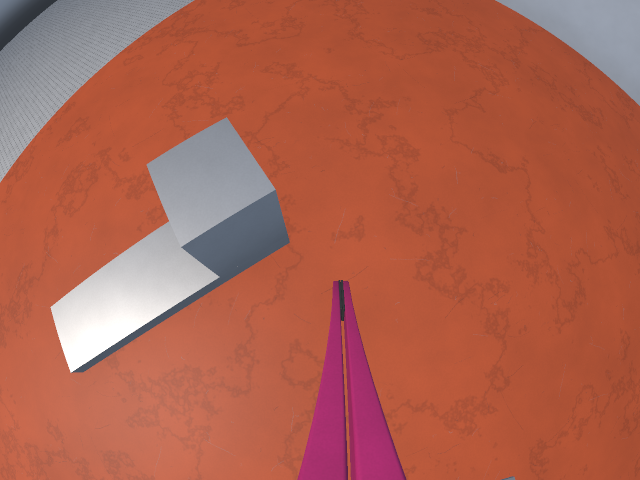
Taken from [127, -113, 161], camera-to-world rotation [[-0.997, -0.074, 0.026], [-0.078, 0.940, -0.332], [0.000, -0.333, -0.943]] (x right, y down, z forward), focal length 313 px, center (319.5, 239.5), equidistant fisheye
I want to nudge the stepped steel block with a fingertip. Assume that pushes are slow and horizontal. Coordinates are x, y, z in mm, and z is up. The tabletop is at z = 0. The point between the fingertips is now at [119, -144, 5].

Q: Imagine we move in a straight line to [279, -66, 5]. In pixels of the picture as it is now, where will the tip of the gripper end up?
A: [67, 376]

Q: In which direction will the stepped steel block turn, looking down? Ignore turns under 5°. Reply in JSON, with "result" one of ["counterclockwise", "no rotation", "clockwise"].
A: {"result": "no rotation"}

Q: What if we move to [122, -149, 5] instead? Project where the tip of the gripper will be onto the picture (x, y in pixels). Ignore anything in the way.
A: [333, 276]

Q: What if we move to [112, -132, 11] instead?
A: [353, 307]

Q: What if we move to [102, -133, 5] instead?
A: [372, 309]

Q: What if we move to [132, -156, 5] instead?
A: [316, 260]
